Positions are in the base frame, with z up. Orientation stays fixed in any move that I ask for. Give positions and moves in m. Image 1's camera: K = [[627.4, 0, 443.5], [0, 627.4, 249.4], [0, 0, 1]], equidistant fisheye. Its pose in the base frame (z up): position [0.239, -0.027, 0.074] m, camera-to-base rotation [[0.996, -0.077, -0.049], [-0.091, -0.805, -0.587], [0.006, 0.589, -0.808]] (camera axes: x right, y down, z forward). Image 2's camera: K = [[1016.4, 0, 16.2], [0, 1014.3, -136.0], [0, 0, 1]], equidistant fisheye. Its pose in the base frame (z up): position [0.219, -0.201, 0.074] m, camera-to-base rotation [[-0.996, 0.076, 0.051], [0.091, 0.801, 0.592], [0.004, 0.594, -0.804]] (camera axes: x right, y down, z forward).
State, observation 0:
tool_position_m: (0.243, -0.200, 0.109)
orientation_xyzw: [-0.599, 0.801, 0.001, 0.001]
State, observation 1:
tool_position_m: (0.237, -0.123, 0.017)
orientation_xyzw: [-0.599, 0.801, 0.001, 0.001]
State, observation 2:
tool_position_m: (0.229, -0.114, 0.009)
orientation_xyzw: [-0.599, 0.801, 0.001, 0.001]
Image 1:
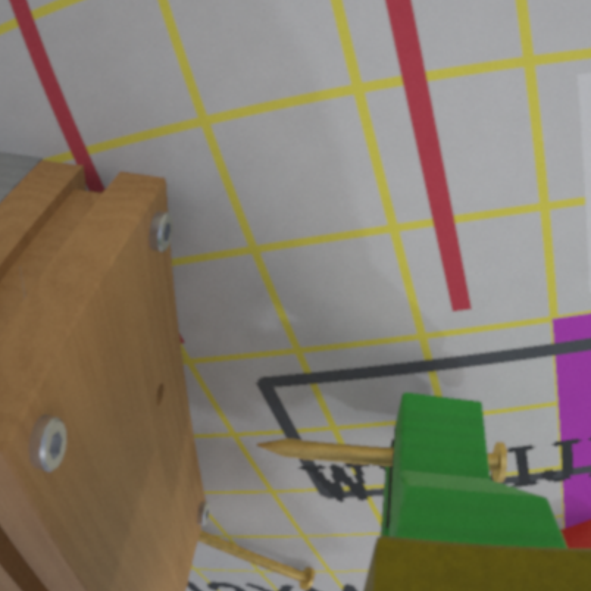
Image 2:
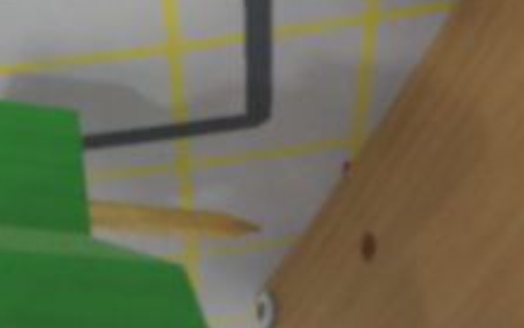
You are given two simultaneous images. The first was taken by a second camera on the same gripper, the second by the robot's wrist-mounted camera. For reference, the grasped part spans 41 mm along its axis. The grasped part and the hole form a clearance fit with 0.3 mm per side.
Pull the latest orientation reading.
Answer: [-0.599, 0.801, 0.001, 0.001]
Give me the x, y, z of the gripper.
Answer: (0.229, -0.114, 0.009)
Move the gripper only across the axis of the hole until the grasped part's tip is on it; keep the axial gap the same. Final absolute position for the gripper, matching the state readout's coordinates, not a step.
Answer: (0.231, -0.108, 0.007)
